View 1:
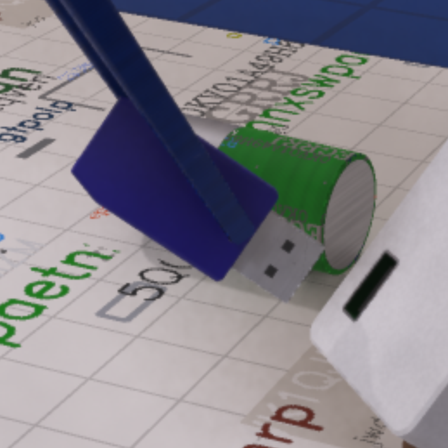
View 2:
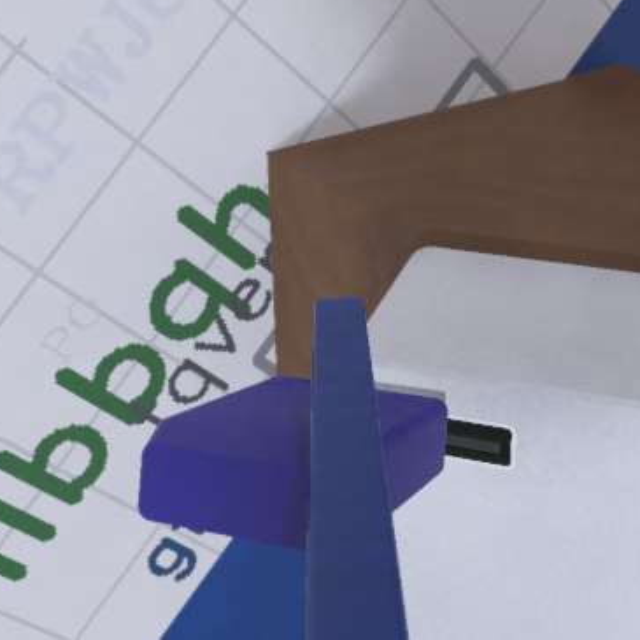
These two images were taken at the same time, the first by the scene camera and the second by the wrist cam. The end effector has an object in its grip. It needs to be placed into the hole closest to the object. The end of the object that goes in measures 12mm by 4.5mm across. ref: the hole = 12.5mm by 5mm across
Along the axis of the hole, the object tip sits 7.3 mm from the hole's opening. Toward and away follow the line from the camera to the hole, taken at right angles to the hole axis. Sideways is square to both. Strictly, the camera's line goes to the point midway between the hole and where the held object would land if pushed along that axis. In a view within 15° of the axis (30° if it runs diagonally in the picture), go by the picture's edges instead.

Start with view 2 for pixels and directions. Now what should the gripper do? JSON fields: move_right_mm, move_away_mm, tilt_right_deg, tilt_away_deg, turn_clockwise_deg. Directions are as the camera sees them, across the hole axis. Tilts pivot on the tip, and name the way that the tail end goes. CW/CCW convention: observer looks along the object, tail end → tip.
{"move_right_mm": 8.1, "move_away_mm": 5.2, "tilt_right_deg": 9, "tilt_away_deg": 20, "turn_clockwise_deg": 2}
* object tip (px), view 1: [304, 274]
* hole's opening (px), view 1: [370, 285]
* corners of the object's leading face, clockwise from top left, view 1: [322, 244], [325, 248], [286, 304], [284, 299]
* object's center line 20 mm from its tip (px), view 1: [210, 210]
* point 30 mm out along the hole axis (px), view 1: [245, 204]
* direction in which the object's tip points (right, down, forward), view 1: [0.79, 0.53, 0.30]
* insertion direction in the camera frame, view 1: [0.66, 0.41, 0.62]
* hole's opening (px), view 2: [457, 438]
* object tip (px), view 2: [391, 404]
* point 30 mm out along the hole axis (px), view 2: [378, 611]
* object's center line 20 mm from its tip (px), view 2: [328, 439]
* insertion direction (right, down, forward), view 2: [0.34, -0.35, 0.87]
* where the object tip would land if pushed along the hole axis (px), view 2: [409, 370]
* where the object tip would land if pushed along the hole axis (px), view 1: [333, 292]

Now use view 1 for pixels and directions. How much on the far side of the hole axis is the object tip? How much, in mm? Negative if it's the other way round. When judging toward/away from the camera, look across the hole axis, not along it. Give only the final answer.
8.5

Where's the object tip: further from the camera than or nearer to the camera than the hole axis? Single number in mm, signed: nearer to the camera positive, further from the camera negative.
-8.5
